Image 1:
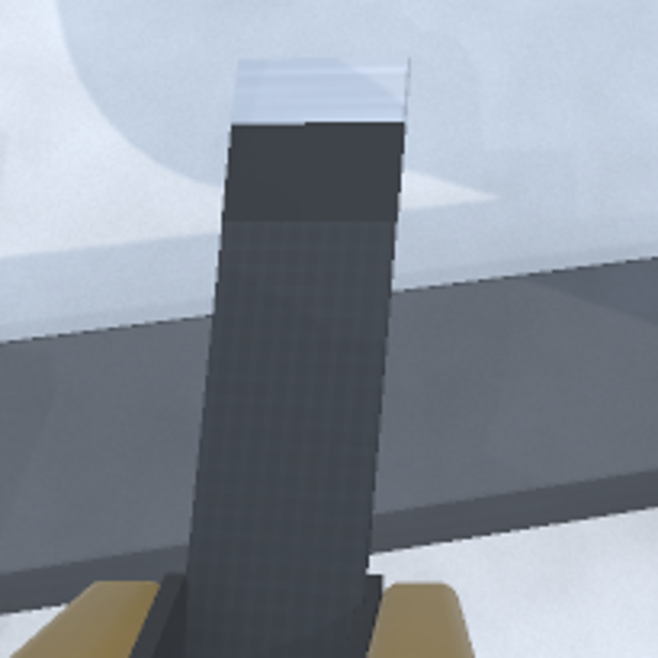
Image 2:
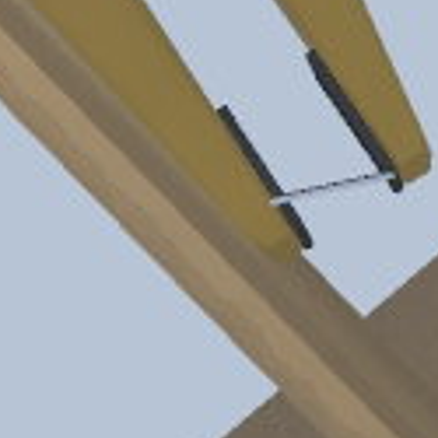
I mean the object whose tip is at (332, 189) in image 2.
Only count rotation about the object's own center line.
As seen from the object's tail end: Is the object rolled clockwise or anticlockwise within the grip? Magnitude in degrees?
20° anticlockwise
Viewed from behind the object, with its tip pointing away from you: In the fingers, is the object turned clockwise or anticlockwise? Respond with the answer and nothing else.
Anticlockwise
